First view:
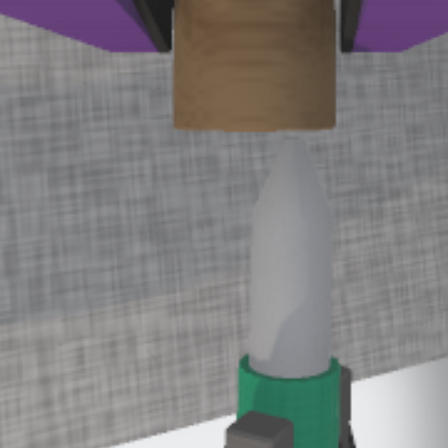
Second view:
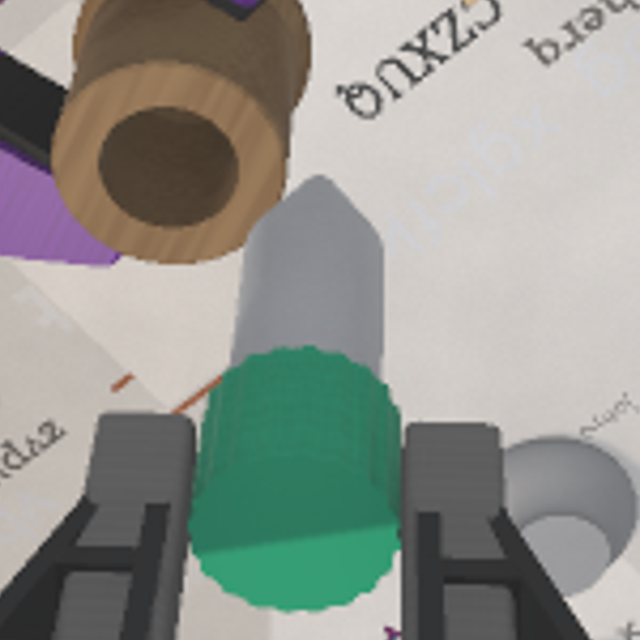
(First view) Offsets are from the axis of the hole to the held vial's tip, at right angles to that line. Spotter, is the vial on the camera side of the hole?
No
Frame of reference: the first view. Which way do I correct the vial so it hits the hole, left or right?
left
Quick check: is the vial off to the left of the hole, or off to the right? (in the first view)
It's off to the right.
